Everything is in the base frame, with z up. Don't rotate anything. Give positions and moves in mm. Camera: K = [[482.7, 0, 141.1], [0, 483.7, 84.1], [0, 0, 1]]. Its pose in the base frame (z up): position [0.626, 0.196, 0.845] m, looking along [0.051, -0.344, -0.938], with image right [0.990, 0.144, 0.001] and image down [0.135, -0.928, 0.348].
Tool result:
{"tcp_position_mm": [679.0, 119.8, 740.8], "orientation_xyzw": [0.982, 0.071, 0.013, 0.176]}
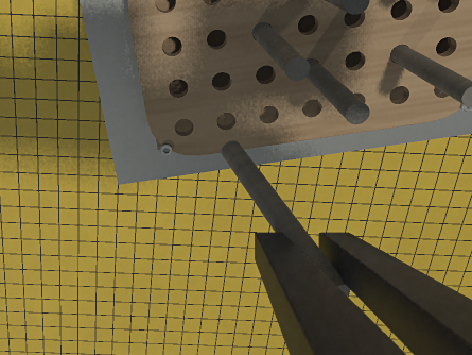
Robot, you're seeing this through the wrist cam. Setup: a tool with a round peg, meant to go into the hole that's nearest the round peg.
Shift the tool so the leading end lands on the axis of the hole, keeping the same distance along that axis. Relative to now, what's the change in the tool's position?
[3.9, -2.4, 0.0]
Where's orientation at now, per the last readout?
[0.982, 0.071, 0.013, 0.176]
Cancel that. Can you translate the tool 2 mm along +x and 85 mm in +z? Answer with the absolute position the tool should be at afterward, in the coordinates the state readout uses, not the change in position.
[681.0, 119.8, 825.8]
